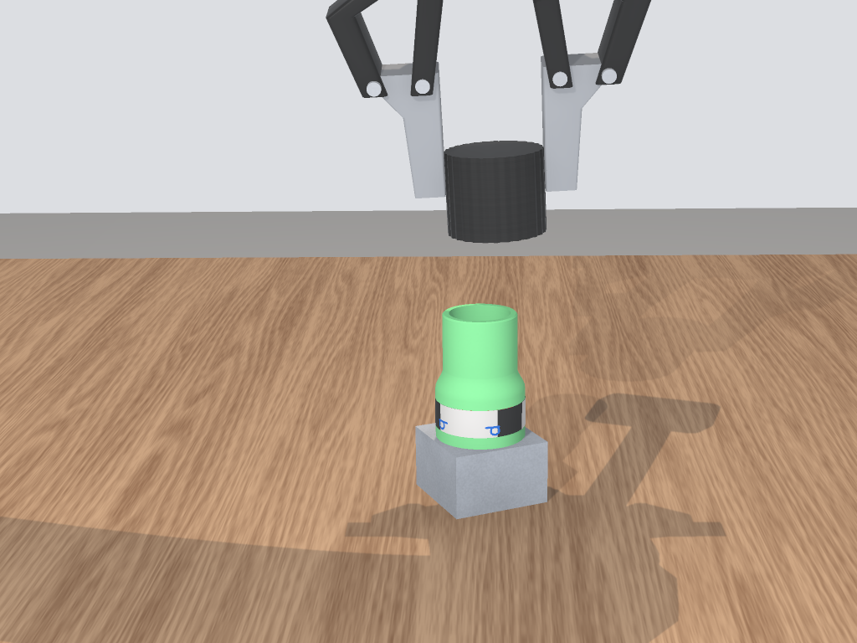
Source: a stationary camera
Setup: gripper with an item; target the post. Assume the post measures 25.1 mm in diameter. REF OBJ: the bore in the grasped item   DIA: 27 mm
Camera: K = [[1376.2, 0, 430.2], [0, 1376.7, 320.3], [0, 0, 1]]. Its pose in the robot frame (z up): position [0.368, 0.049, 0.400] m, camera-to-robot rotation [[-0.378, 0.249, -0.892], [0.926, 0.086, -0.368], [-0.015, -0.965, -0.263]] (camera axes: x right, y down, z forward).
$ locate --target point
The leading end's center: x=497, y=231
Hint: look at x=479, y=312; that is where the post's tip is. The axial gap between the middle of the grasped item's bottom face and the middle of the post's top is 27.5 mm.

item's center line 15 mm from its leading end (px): x=495, y=186
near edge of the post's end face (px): x=479, y=322
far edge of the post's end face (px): x=479, y=303
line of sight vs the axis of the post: 75.0°
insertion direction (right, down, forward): [0.01, 0.96, 0.26]
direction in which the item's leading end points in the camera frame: [0.06, 0.96, 0.29]
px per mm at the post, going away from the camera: 0.8
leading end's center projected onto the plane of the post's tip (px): x=497, y=312

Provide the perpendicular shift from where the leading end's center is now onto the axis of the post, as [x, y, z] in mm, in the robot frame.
[2.1, -5.5, 0.0]

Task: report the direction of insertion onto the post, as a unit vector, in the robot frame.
[0.00, 0.00, -1.00]

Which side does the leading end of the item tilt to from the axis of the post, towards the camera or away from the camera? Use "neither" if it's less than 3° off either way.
neither

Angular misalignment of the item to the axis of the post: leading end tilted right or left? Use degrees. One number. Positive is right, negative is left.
2.4

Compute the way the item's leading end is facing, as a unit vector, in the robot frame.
[-0.04, 0.03, -1.00]

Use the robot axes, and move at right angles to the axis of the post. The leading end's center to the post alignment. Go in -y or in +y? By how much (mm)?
6 mm -y
